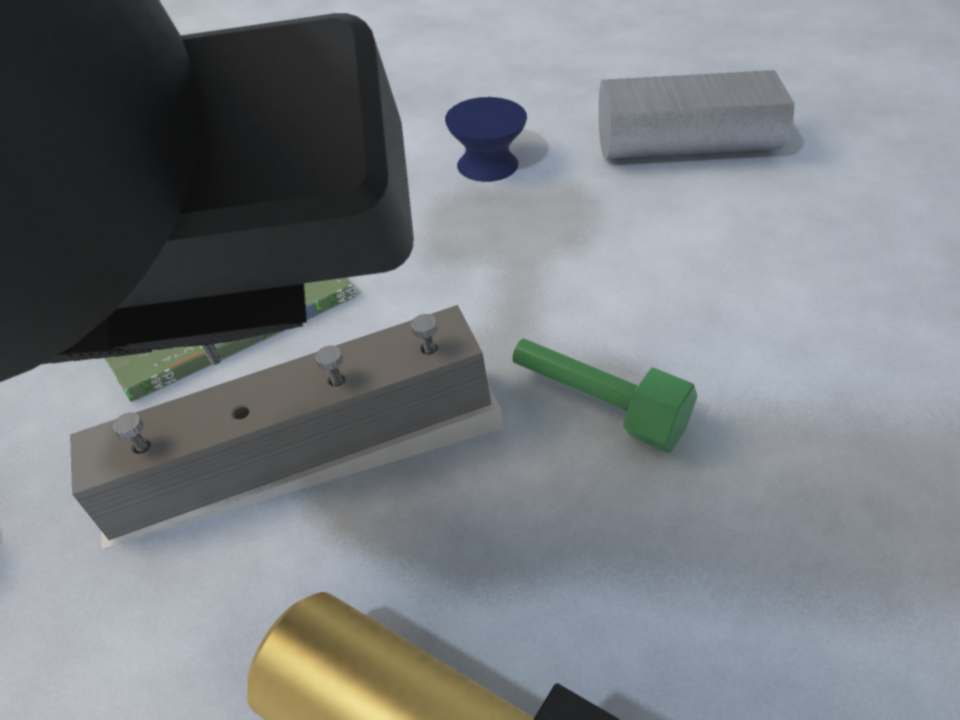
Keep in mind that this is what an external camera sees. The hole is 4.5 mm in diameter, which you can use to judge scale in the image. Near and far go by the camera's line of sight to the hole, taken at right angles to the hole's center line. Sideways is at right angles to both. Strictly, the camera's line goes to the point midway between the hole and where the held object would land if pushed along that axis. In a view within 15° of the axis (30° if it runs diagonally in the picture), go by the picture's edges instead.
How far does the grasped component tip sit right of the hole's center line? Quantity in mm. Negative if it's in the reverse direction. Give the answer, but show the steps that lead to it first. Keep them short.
Leading end at [216, 361], hole at [240, 412]
Gap along the axis ≈ 21.7 mm
Pushed straight in, it lands at [243, 414]
Its miss has a component of 1.0 px right
Scale that way ≈ 3.8 px/mm
Offset = 1.0 / 3.8 = 0.3 mm
Answer: 0.3

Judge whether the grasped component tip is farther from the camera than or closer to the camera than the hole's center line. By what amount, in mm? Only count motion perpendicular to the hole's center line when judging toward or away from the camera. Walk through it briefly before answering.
Leading end at [216, 361], hole at [240, 412]
Gap along the axis ≈ 21.7 mm
Pushed straight in, it lands at [243, 414]
Its miss has a component of 3.8 px closer to the camera
Scale that way ≈ 2.59 px/mm
Offset = 3.8 / 2.59 = 1.5 mm
Answer: 1.5 mm closer

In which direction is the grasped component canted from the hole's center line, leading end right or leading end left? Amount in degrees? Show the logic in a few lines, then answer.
Leading end at [216, 361]
10 mm back along its center line: [202, 335]
If it were straight, that would be at [203, 333]
The difference has a component of 1.5 px left
At about 4.21 px/mm, that's 1.5 / 4.21 = 0.4 mm
Its tail end leans asin(0.4 / 10) = 2° that way, so its leading end points right
Answer: 2 degrees right
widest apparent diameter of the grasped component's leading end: 12 px
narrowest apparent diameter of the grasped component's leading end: 8 px
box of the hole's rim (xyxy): [232, 405, 248, 418]
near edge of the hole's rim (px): [243, 417]
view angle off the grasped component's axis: 46 degrees
